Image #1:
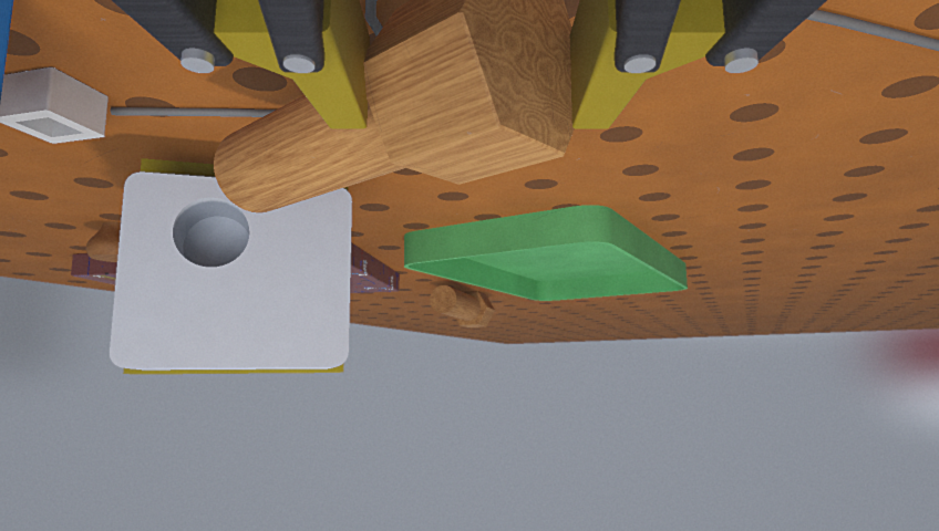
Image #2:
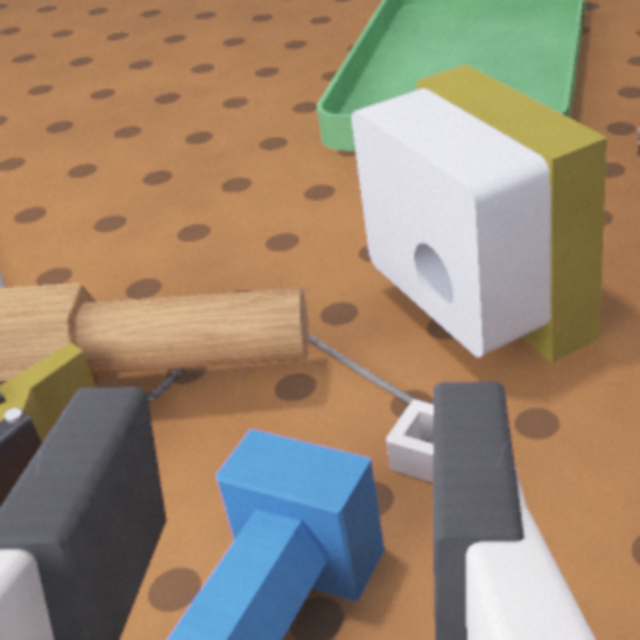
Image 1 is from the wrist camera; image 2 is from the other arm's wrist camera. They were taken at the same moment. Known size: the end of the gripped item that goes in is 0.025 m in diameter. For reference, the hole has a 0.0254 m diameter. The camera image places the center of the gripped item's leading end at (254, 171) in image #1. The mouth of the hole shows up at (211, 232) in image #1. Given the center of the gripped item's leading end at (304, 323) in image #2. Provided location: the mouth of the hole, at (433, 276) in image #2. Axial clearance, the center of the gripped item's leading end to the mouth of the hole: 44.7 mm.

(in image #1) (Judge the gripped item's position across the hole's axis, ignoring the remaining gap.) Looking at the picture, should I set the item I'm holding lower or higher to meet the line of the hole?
lower
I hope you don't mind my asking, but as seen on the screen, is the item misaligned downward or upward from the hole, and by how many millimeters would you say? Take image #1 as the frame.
Upward, 9.3 mm
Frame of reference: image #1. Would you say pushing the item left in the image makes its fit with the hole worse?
No
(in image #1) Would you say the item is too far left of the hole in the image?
No
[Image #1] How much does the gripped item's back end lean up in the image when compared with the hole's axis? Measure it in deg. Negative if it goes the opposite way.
-1
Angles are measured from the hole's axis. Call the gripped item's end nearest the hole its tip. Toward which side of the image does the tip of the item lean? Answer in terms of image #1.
Left
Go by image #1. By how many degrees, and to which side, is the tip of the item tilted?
30° to the left
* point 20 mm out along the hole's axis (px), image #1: (205, 218)
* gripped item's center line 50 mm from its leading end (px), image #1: (356, 129)
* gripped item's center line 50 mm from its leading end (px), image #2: (160, 333)
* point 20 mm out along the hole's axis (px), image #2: (384, 297)
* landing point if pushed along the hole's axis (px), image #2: (412, 277)
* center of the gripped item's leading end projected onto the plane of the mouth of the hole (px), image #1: (258, 210)
